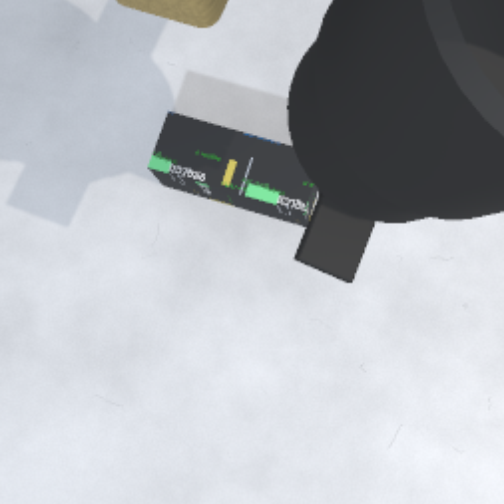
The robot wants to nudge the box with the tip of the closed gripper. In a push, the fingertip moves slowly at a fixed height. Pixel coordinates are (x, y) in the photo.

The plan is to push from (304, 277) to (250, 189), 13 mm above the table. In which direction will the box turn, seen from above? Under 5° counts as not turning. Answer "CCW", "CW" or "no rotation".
CCW
